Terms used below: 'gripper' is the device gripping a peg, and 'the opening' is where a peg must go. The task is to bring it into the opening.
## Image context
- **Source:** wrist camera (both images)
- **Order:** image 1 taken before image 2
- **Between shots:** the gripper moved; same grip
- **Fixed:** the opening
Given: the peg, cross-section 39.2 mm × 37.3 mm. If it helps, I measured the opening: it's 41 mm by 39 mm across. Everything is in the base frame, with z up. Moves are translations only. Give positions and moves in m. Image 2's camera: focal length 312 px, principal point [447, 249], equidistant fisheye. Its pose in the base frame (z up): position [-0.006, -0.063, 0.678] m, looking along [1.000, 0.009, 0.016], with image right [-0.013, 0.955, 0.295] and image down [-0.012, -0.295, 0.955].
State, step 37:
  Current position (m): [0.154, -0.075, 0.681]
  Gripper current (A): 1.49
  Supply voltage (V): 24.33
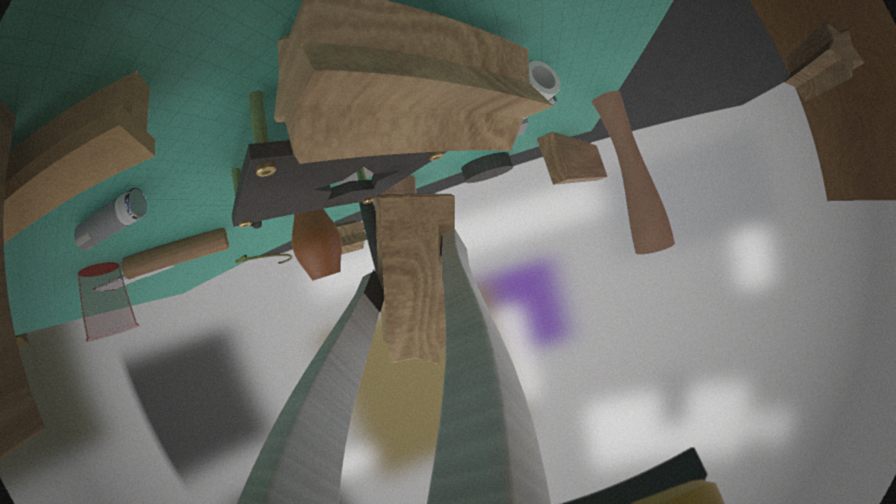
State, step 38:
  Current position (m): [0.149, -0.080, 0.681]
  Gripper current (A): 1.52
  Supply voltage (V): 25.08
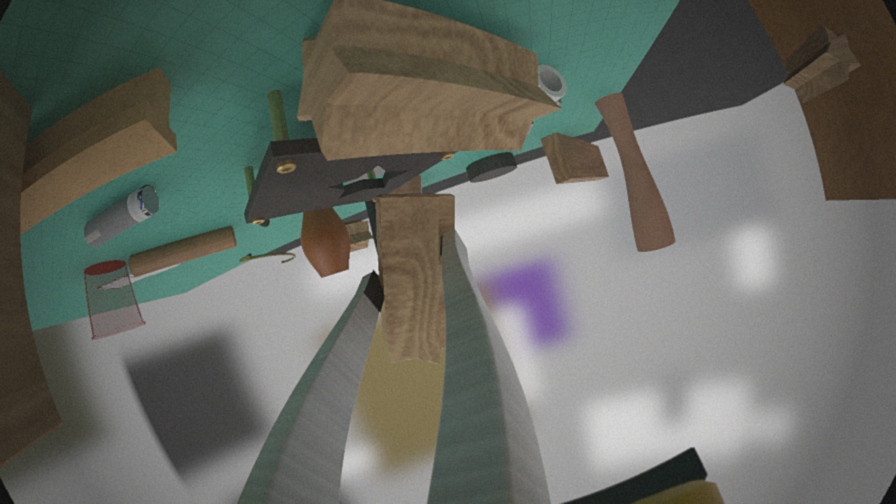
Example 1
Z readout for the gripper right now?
0.681
